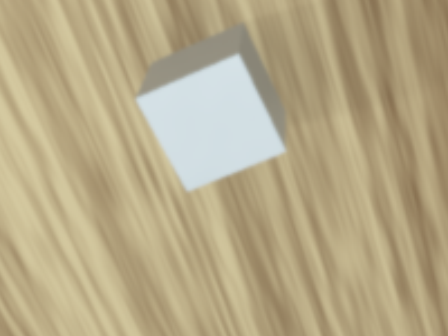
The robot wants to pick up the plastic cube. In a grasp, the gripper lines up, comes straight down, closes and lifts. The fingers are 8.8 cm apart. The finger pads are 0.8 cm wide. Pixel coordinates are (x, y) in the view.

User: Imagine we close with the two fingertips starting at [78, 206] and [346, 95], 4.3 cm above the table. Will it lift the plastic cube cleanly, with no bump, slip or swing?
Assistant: No
